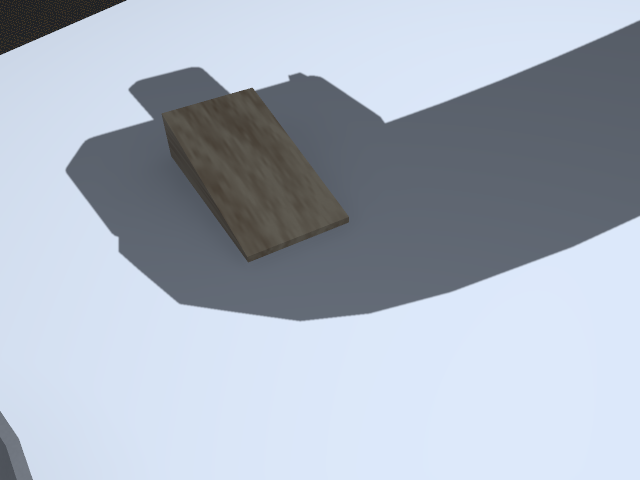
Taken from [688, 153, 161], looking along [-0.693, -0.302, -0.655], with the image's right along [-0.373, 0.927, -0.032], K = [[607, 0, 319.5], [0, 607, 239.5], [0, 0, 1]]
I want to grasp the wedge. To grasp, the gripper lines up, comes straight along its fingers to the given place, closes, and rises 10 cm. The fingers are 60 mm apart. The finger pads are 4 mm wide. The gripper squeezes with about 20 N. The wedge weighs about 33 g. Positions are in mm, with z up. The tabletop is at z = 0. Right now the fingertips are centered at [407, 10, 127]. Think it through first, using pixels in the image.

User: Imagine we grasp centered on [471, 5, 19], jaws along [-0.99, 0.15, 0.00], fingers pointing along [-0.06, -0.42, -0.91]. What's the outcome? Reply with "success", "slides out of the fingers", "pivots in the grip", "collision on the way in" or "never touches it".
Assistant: Open fingertips: [170, 144] and [249, 88]
Their height above the table: 19 mm
Way in: clear.
The fingers overlap it by 6 mm from their tips.
They meet a corner or a slope.
That's too steep for friction to hold.
Answer: slides out of the fingers
